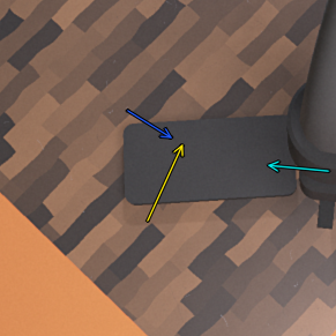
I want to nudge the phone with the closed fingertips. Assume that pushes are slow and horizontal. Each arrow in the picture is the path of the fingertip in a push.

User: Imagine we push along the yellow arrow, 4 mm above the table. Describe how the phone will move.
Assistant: It slides, and turns clockwise by about 35° (seen from above).
